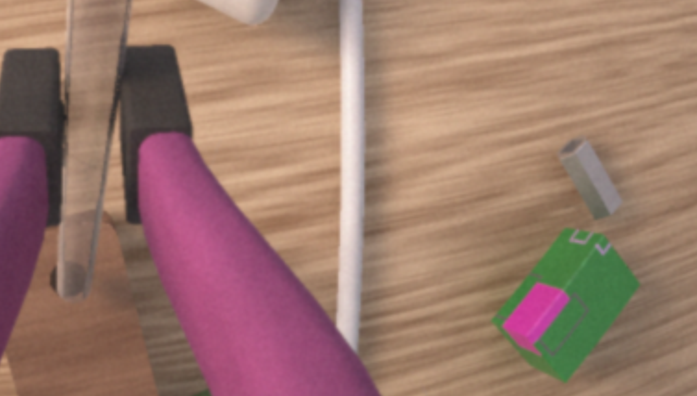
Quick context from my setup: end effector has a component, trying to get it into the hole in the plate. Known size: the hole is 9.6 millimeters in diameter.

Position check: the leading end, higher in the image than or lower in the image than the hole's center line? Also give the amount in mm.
0.5 mm lower

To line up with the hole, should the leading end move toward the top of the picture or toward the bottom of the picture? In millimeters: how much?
0.5 mm up

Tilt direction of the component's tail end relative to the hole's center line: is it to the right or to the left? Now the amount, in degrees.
3° right

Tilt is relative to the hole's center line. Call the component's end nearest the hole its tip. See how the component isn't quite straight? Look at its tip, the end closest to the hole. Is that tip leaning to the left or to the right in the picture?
Left

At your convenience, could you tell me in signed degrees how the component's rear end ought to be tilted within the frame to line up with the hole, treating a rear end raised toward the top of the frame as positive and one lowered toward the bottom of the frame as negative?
-32°

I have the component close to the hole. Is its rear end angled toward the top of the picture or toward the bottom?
Top
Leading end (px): (74, 287)
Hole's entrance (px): (69, 279)
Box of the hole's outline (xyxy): [49, 261, 88, 298]
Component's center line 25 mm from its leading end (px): (77, 246)
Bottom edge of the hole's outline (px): (69, 298)
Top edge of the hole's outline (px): (69, 261)
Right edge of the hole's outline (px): (88, 280)
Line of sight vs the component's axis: 20°

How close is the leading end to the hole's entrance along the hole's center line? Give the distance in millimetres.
Can't tell exactly when looking along the axis: probably 0 to 15 mm. A look from the side would settle it.
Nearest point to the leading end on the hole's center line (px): (68, 284)
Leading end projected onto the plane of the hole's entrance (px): (74, 282)
